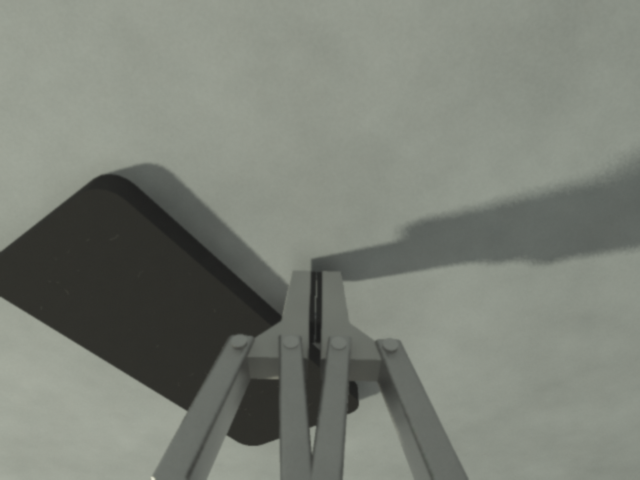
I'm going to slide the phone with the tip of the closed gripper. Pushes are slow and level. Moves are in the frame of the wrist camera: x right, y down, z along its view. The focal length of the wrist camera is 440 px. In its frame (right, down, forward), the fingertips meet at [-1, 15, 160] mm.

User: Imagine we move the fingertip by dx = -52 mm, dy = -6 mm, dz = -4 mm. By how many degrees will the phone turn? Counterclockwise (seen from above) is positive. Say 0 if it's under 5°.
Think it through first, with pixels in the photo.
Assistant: The push goes from [316, 281] to [168, 265].
In the photo, it goes mostly left.
The center of mass is at [198, 343].
The push's line passes above the center of mass.
Pushing left, above the center of mass, turns it counterclockwise.
Answer: 16

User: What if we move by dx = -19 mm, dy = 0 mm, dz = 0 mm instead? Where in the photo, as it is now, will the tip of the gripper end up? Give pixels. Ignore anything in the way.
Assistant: [263, 282]
